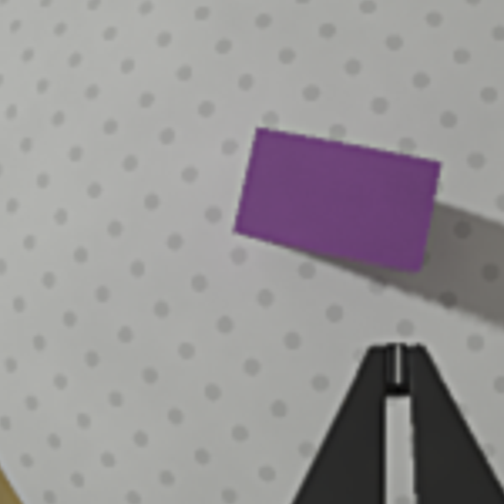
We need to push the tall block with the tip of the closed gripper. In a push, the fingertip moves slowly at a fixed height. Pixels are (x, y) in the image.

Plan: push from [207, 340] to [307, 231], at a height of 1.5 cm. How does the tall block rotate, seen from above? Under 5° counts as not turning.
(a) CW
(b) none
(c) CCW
a
